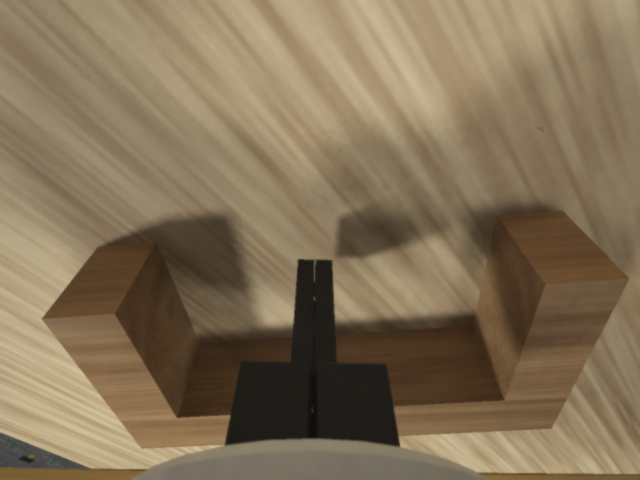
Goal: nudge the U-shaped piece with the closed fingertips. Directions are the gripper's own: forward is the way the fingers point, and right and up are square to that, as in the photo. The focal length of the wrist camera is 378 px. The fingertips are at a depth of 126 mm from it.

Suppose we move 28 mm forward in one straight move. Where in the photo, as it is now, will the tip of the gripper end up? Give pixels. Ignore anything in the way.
[315, 229]

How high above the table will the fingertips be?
-14 mm

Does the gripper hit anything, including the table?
Yes
